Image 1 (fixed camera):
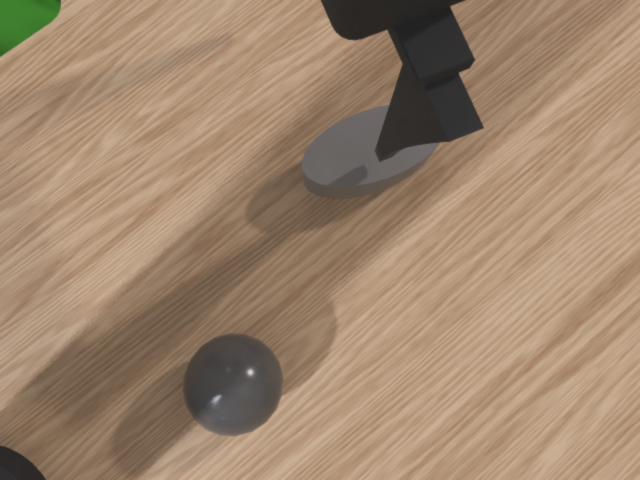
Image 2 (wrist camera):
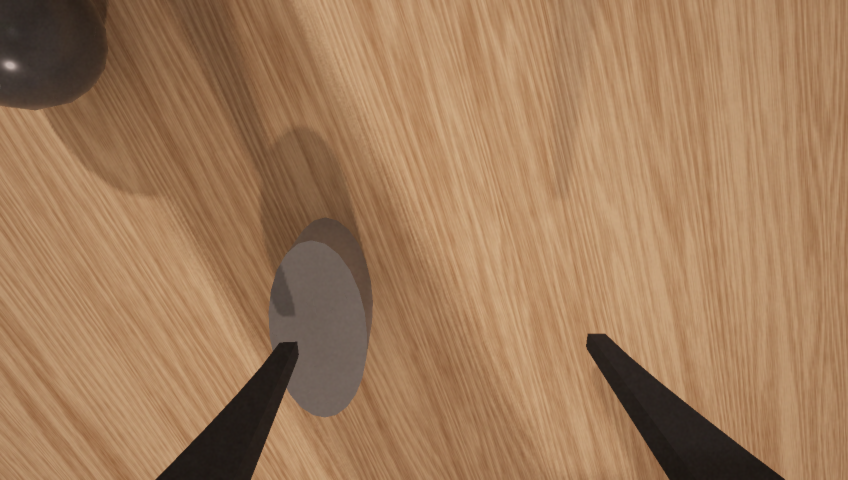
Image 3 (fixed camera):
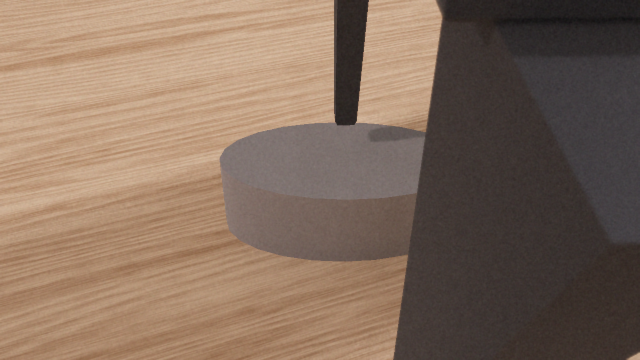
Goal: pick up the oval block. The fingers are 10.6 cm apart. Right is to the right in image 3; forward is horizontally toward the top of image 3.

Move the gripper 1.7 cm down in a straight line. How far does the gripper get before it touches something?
About 1.0 cm
